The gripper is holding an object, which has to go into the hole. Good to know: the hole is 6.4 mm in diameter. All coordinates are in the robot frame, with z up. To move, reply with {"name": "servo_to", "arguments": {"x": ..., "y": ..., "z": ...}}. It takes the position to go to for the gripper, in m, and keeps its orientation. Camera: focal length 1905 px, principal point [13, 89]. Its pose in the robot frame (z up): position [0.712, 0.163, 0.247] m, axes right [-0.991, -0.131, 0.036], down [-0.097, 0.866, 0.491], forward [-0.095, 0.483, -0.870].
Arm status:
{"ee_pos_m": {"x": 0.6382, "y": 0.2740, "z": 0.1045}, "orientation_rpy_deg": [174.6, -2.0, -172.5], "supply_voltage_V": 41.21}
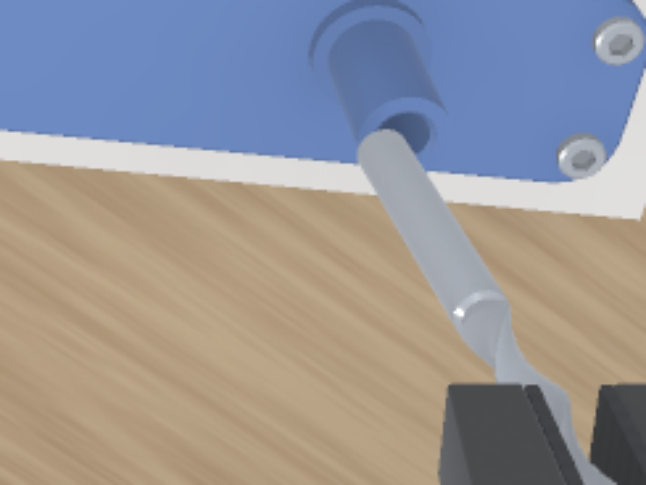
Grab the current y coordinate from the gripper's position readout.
0.2740
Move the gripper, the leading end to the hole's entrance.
{"name": "servo_to", "arguments": {"x": 0.6347, "y": 0.2734, "z": 0.1024}}
